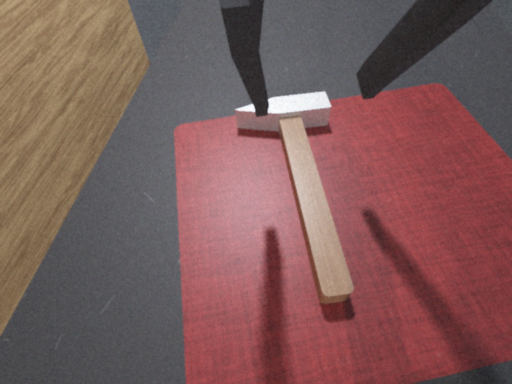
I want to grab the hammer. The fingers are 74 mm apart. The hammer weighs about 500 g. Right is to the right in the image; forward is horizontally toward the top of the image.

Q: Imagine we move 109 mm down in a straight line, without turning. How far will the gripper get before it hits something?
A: About 94 mm
